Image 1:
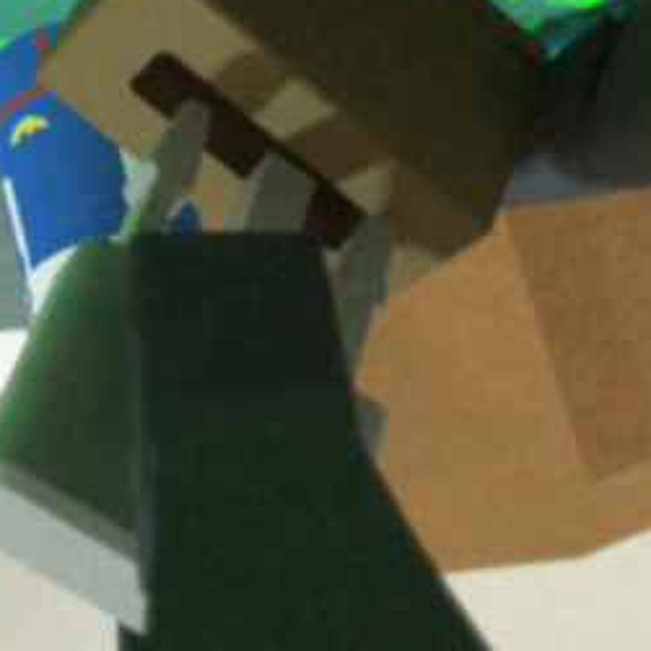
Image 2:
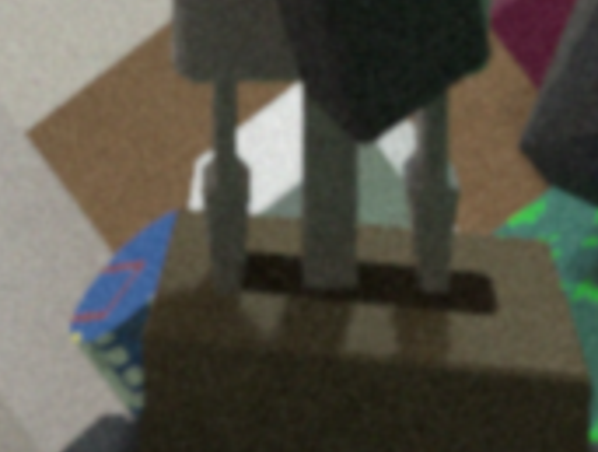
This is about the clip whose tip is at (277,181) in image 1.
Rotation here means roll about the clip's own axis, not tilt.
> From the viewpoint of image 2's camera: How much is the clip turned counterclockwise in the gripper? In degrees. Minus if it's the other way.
-28
